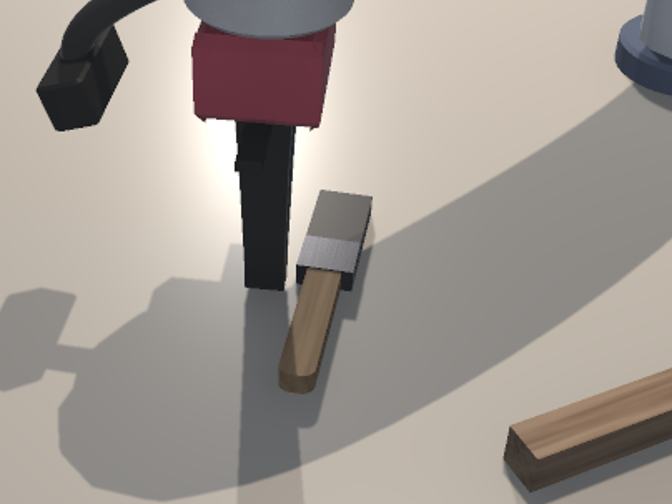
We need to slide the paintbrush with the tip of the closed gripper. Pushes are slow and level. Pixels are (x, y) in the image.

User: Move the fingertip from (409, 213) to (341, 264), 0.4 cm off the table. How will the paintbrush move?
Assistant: It slides, and turns counterclockwise by about 10° (seen from above).
